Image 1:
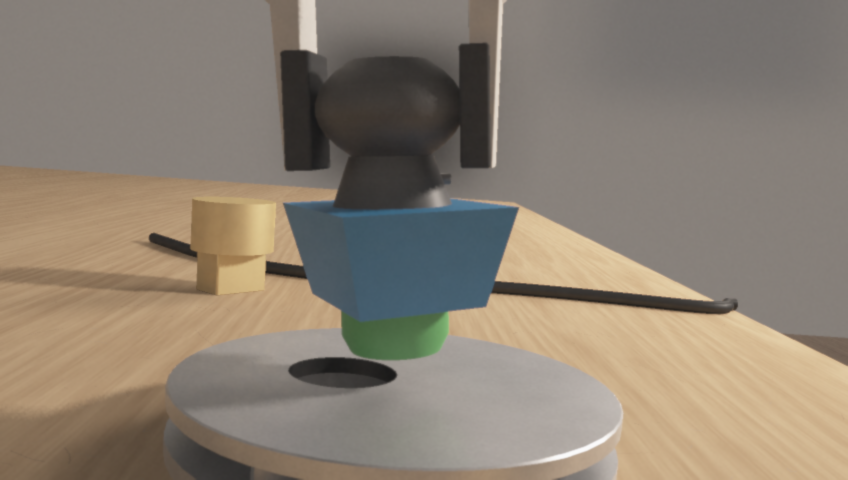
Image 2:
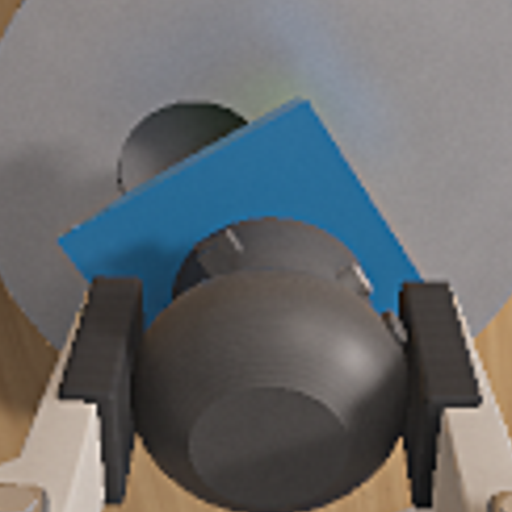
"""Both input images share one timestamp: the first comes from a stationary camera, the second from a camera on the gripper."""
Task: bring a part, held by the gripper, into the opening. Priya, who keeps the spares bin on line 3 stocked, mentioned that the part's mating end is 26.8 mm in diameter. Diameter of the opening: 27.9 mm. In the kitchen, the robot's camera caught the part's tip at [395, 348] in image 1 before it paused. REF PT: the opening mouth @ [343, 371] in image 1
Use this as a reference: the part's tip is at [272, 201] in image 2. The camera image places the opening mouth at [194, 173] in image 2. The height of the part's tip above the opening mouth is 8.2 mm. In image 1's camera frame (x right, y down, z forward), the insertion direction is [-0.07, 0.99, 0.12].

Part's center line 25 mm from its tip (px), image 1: [393, 249]
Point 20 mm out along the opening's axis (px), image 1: [348, 294]
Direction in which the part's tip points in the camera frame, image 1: [0.02, 0.99, 0.13]
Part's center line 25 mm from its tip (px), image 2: [271, 269]
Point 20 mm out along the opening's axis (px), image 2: [196, 219]
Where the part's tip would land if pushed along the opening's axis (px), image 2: [268, 183]
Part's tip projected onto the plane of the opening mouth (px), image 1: [393, 380]
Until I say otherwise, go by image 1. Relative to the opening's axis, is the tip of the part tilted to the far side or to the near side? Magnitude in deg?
0°
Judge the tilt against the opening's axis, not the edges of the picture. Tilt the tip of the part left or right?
Left
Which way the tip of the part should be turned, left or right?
It should be turned to the left.
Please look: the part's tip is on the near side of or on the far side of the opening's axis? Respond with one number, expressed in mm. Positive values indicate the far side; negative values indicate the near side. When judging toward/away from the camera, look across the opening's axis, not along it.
-4.9
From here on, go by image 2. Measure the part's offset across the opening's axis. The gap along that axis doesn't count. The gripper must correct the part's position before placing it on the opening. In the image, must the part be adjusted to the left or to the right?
To the left
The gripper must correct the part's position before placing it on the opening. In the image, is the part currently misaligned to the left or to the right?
To the right
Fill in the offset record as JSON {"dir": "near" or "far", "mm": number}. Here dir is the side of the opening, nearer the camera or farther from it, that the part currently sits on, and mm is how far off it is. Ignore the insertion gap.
{"dir": "far", "mm": 3.9}
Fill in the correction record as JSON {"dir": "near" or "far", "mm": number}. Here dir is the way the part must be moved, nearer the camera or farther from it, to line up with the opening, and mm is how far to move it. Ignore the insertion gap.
{"dir": "near", "mm": 3.9}
